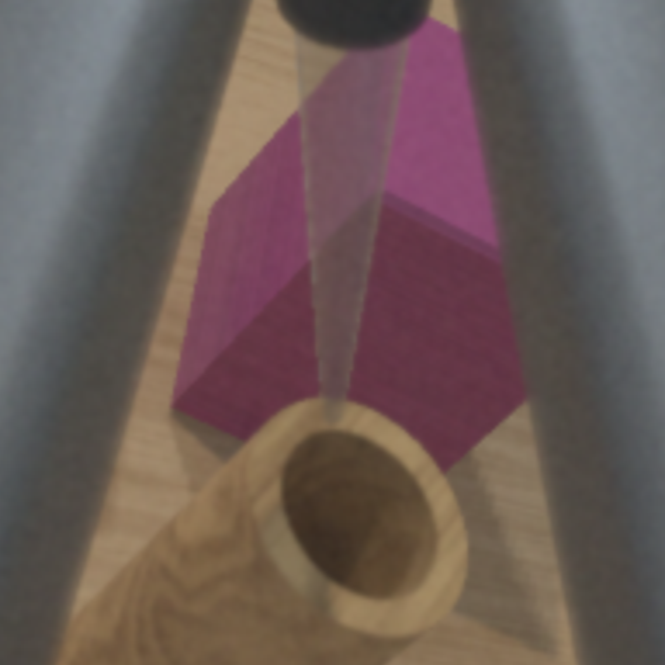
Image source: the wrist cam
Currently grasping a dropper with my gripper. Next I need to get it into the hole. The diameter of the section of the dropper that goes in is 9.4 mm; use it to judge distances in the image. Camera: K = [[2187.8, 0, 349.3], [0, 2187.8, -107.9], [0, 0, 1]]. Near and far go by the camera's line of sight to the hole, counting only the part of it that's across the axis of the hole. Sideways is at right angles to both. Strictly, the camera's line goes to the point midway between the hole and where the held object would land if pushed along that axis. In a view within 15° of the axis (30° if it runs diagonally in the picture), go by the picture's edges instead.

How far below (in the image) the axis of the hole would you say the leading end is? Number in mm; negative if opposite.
-8.1
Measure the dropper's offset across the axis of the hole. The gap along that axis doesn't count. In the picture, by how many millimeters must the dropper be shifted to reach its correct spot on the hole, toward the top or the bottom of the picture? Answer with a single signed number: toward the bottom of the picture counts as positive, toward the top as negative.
+8.1 mm
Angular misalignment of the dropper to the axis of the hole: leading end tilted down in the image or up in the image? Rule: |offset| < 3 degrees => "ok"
down
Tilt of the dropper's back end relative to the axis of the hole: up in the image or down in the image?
up
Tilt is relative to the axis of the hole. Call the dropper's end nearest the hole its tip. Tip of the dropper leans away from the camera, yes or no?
Yes
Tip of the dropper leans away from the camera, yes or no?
Yes
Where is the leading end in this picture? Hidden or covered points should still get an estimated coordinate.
(332, 416)
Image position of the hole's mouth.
(360, 513)
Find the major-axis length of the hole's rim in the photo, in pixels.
190 px
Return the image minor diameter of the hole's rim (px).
134 px
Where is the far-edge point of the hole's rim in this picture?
(407, 467)
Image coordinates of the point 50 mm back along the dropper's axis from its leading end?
(352, 25)
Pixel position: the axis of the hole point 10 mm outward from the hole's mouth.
(418, 460)
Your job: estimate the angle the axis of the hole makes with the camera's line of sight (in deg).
44 degrees
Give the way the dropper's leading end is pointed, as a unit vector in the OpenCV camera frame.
[-0.04, 0.76, 0.65]
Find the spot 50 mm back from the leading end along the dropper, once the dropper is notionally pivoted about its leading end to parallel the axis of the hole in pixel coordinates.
(659, 100)
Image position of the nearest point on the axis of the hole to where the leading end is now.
(391, 485)
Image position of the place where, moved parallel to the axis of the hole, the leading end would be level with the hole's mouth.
(302, 445)
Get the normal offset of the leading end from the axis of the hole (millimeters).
8.1 mm
